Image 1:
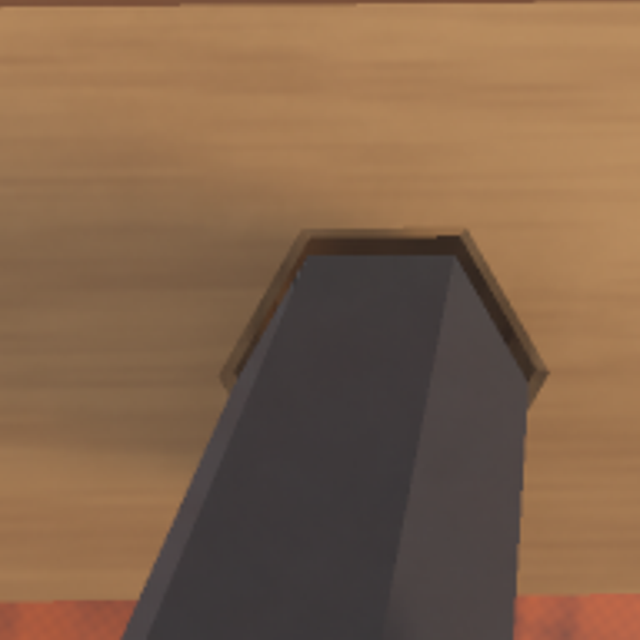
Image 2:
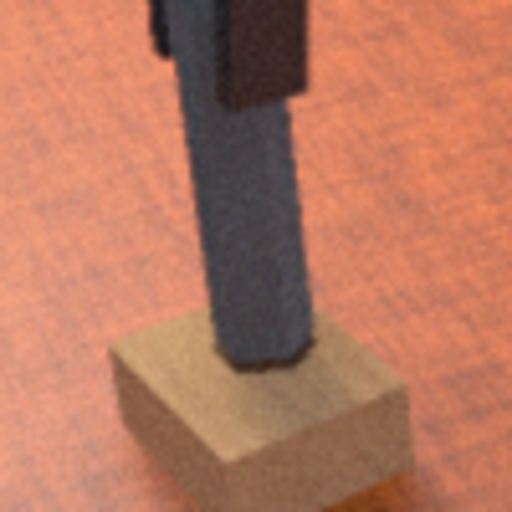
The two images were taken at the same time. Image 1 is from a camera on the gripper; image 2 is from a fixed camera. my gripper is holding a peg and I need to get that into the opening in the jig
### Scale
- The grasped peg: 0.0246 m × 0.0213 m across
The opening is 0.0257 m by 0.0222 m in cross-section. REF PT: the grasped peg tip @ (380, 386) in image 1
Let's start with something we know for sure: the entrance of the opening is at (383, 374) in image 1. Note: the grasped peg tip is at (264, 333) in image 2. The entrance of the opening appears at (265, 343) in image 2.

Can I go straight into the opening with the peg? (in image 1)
Yes. It's lined up and straight, so push it straight in.
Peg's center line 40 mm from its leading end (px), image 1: (325, 605)
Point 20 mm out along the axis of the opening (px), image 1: (361, 467)
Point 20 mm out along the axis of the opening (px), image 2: (256, 274)
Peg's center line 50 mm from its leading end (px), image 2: (241, 156)
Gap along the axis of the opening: 2.9 mm
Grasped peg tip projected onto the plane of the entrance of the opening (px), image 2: (265, 343)
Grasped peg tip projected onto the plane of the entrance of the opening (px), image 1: (383, 374)
